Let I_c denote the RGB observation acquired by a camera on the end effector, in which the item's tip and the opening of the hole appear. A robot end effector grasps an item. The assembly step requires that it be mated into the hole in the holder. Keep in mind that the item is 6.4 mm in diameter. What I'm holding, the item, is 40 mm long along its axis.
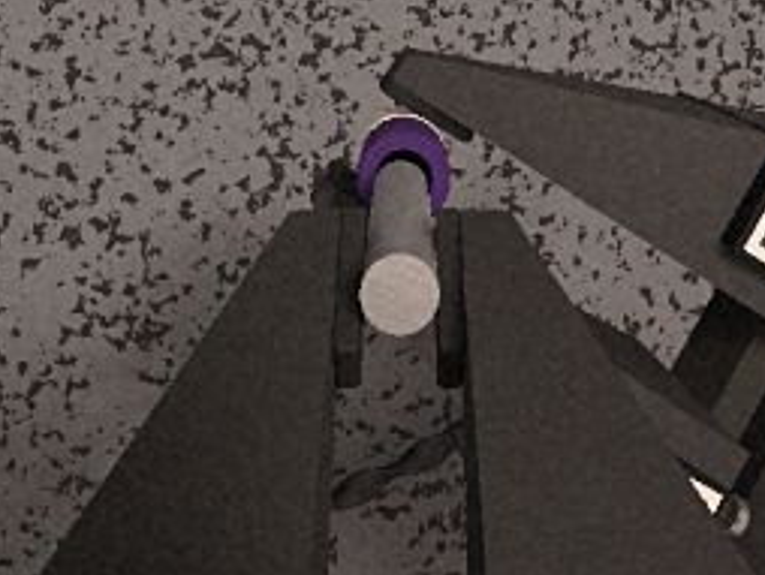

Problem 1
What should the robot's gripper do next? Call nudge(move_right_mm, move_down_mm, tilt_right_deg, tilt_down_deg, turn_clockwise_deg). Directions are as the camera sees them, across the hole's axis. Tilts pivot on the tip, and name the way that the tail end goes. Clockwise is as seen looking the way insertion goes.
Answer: nudge(0.4, 0.0, 0, 0, 0)

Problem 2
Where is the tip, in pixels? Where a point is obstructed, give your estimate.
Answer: x=400, y=188

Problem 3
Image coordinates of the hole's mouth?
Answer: x=403, y=179

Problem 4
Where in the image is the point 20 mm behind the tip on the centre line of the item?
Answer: x=400, y=230

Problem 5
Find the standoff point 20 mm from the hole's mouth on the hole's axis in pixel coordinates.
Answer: x=404, y=218

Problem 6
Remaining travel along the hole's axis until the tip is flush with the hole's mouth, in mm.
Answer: Hard to tell from nearly end-on: probably 0 to 15 mm. A side view would help.
